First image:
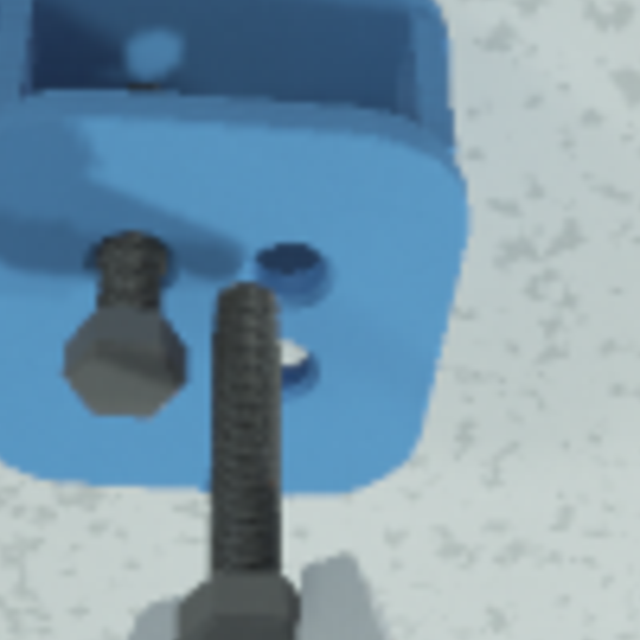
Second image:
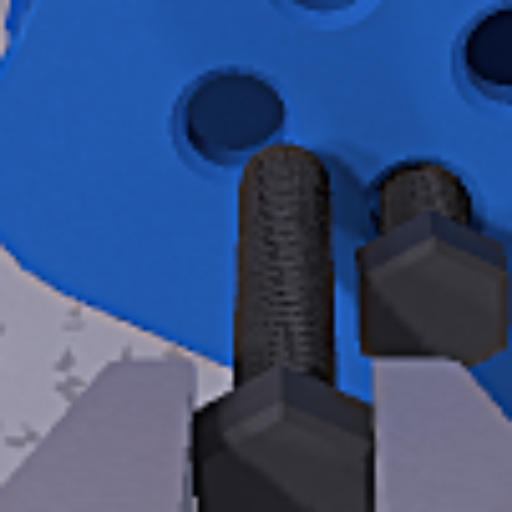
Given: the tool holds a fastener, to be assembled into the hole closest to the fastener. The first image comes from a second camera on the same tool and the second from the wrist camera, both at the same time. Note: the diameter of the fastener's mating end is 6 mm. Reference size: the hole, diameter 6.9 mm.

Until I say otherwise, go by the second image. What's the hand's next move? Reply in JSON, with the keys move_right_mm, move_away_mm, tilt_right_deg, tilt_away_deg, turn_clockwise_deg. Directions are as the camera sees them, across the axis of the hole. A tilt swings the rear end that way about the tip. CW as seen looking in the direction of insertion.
{"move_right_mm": -3.3, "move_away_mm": -2.0, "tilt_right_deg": 0, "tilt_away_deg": 0, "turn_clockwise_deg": 0}
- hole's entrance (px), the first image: [288, 276]
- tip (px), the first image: [246, 303]
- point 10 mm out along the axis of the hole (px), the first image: [289, 355]
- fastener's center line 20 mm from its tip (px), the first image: [245, 474]
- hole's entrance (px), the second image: [235, 127]
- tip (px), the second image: [284, 182]
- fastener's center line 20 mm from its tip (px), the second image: [284, 328]
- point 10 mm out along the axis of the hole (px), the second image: [232, 191]
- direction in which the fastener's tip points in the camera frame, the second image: [0.00, -0.52, 0.86]
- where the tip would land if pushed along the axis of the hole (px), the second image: [284, 155]
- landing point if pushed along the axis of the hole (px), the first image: [246, 270]
